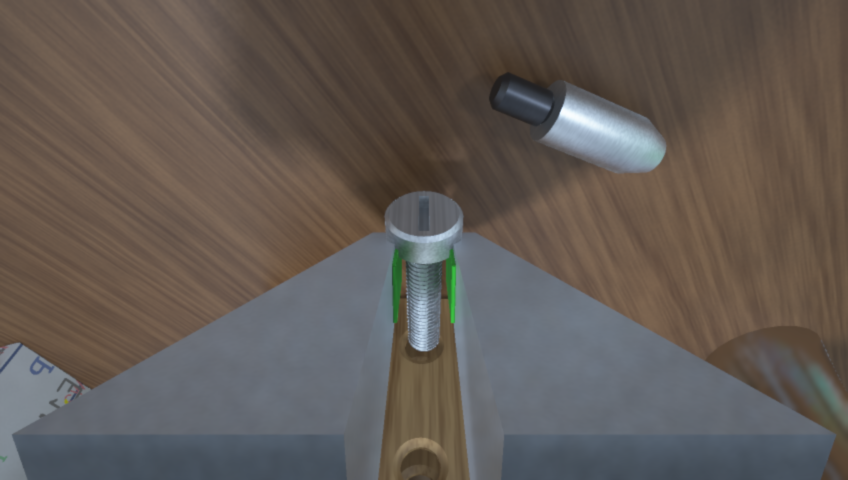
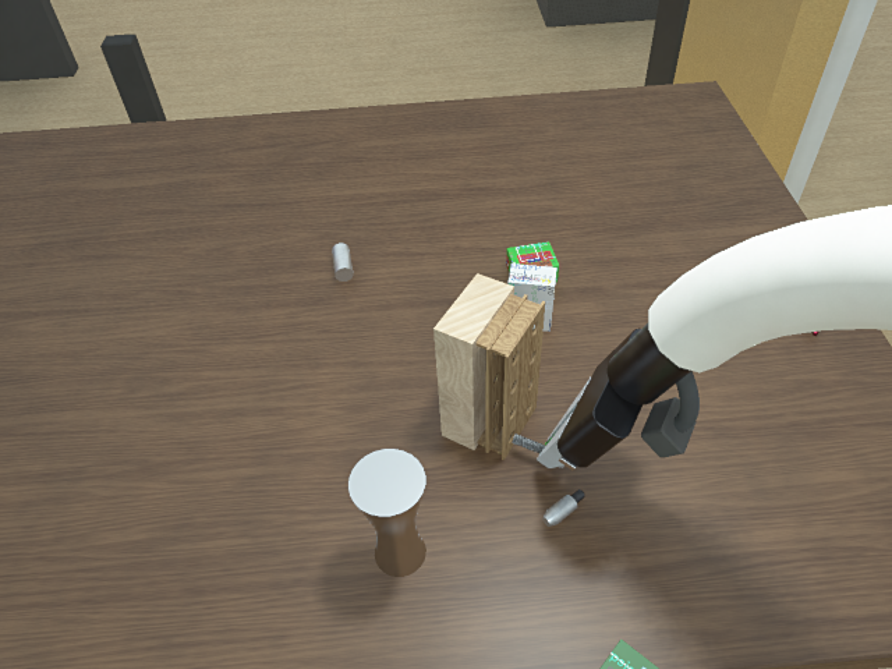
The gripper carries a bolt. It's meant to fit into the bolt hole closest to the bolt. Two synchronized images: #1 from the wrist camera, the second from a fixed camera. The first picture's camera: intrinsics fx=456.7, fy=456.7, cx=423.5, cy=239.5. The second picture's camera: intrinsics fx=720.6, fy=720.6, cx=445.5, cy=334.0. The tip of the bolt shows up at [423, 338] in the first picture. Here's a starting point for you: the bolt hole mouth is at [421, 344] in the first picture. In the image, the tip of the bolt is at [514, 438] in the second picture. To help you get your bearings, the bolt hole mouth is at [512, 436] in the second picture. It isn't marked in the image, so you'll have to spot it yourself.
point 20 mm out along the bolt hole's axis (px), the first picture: [422, 303]
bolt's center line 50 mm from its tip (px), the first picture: [423, 219]
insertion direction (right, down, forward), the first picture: [-0.02, 0.75, 0.66]
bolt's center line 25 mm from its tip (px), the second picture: [538, 448]
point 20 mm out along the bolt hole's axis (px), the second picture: [531, 444]
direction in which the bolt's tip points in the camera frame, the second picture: [-0.87, -0.30, 0.38]
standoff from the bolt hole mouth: 2.8 mm
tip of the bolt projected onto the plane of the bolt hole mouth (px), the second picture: [511, 437]
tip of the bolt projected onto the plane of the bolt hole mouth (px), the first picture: [423, 343]
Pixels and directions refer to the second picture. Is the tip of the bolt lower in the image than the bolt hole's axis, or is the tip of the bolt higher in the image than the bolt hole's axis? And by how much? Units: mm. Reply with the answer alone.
lower, 0.8 mm
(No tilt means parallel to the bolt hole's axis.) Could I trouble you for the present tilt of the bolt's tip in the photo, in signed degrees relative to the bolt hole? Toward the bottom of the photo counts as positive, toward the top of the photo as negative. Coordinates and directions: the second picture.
+2.3°
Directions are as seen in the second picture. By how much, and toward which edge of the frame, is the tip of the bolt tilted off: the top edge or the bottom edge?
2.3° toward the bottom edge
